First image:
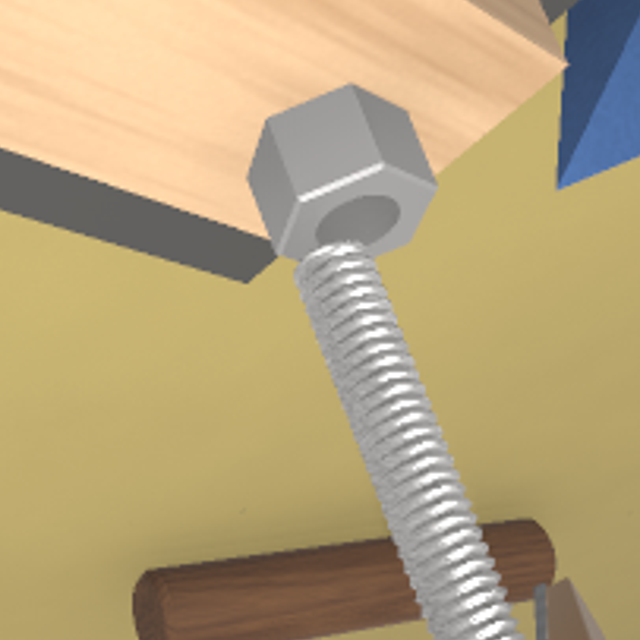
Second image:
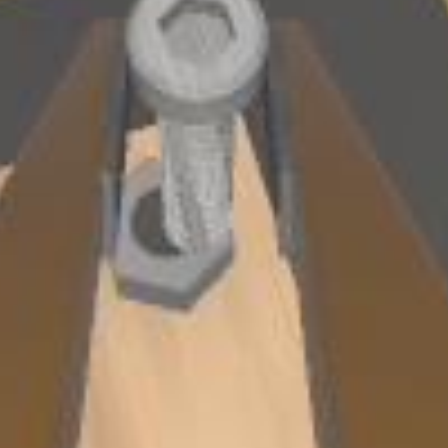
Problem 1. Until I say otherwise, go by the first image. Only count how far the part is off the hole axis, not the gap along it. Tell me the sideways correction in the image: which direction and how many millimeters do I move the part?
Right, 3.7 mm
